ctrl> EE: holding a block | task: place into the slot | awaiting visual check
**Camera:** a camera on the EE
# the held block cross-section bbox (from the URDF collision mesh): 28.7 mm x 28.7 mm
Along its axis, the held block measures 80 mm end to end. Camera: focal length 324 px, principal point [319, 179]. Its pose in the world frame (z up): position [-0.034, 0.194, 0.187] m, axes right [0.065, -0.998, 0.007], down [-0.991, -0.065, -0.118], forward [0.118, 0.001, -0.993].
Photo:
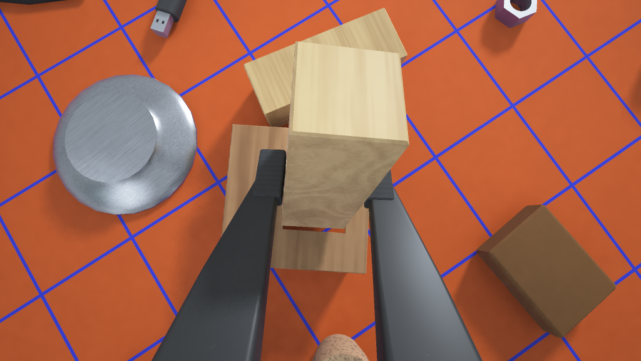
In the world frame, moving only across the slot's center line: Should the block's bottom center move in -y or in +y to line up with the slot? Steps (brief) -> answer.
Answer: Move right ≈ 1.1 mm, along [0.06, -1.00, 0.00]
Move down in the image ≈ 0.4 mm, along [-1.00, -0.06, 0.00]
y: 1.1 × -1.0 + 0.4 × -0.06 = -1.1 mm
Answer: -y
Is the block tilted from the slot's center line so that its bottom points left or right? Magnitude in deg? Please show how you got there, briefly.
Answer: Bottom at [313, 198]
50 mm back along its center line: [330, 147]
If it were straight, that would be at [312, 188]
The difference has a component of 18.6 px right
At about 3.04 px/mm, that's 18.6 / 3.04 = 6.1 mm
Its rear end leans asin(6.1 / 50) = 7° that way, so its bottom points left
Answer: Left, 7°
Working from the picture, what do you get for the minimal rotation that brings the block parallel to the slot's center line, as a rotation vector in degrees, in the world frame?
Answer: [-6, -17, 0]
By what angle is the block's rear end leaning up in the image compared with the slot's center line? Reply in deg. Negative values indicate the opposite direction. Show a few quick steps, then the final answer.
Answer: Bottom at [313, 198]
50 mm back along its center line: [330, 147]
If it were straight, that would be at [312, 188]
The difference has a component of 42.5 px up in the image
At about 3.01 px/mm, that's 42.5 / 3.01 = 14.1 mm
Its rear end leans asin(14.1 / 50) = 16° that way, so its bottom points down in the image
Answer: 16
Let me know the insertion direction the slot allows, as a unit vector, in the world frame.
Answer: [0.00, 0.00, -1.00]
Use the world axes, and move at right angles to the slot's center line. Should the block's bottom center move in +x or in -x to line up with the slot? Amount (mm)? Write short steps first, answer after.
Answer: Move right ≈ 1.1 mm, along [0.06, -1.00, 0.00]
Move down in the image ≈ 0.4 mm, along [-1.00, -0.06, 0.00]
x: 1.1 × 0.06 + 0.4 × -1.0 = -0.3 mm
Answer: -x, 0.3 mm
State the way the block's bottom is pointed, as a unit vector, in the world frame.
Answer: [-0.29, 0.10, -0.95]
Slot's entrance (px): [316, 199]
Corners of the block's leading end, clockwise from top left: [286, 170], [341, 174], [342, 227], [282, 224]
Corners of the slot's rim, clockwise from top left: [287, 167], [348, 171], [345, 233], [282, 229]
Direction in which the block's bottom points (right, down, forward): [-0.13, 0.39, 0.91]
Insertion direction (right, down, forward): [-0.01, 0.12, 0.99]
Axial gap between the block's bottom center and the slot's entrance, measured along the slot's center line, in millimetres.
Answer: Hard to tell when looking along the axis: roughly 0 to 11 mm. A look from the side would help.
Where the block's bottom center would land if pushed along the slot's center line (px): [313, 198]
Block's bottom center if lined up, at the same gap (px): [316, 199]
